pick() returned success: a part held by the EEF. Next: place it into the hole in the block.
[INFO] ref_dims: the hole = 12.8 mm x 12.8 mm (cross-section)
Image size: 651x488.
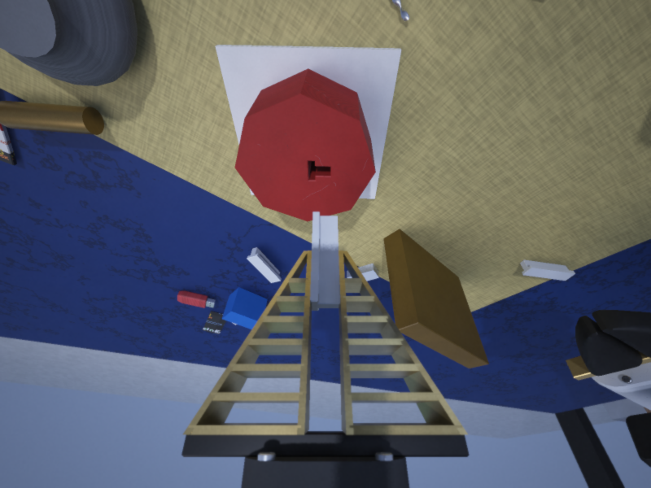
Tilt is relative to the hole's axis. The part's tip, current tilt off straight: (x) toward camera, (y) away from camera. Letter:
x

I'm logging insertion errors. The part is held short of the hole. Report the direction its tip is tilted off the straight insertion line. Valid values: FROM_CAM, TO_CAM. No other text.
TO_CAM

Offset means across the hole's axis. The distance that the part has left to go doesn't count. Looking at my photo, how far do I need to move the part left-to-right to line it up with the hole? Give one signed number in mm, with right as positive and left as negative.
-5 mm

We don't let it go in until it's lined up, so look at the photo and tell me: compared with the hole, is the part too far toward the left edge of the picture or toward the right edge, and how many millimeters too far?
Toward the right edge, 5 mm

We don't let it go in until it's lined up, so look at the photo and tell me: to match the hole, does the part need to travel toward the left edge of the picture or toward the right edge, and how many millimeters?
Toward the left edge, 5 mm

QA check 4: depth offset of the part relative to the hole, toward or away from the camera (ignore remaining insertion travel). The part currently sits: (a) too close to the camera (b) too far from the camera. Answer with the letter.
b

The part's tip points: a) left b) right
a

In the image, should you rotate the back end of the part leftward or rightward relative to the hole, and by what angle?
Leftward, 3°

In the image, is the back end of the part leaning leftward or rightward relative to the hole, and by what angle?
Rightward, 3°
